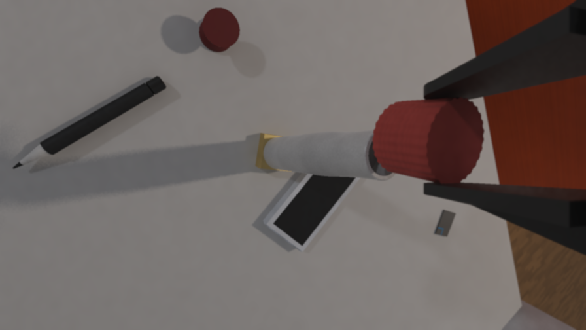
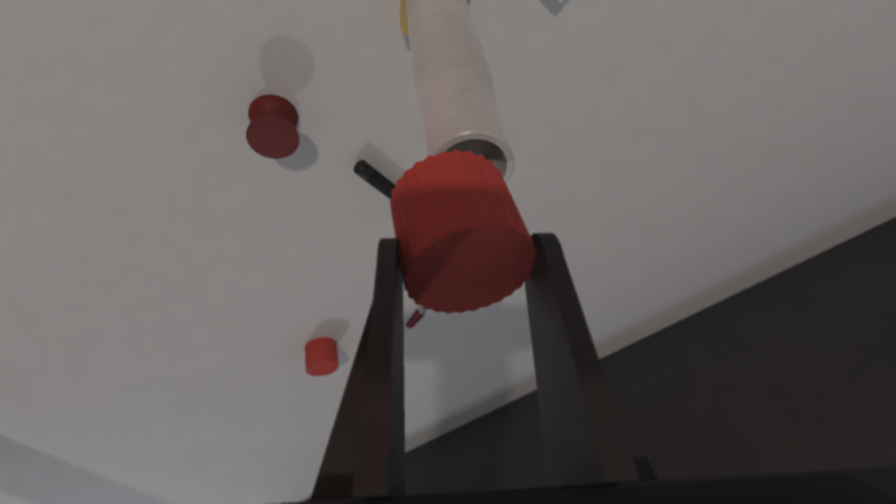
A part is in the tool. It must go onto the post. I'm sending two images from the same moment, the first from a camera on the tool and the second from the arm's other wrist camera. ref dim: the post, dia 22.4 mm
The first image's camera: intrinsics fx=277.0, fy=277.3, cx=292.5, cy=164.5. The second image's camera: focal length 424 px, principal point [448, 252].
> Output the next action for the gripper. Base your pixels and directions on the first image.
Swing the part's back end 6° toward the top of the picture, pivoting on its leading end. Shift the part 7.0 mm toward the bottom of the picture and 1.0 mm to the far side. Then slide it straight on.
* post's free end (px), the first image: [384, 154]
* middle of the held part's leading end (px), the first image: [400, 137]
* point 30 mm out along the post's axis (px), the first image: [451, 155]
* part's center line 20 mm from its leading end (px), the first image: [446, 141]
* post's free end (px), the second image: [471, 169]
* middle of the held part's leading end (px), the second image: [448, 199]
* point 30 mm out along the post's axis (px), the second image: [490, 258]
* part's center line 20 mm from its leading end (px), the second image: [467, 261]
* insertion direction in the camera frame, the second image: [-0.10, -0.75, 0.66]
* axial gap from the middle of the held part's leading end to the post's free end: 9.2 mm
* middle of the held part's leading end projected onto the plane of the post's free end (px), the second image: [444, 175]
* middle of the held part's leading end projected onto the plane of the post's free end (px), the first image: [383, 138]
